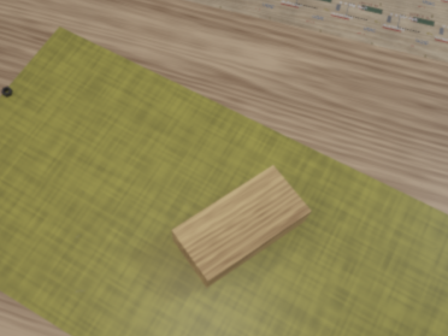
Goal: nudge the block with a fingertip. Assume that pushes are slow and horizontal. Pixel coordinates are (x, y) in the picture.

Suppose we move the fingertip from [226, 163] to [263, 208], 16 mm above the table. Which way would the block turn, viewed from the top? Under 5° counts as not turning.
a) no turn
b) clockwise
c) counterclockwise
b
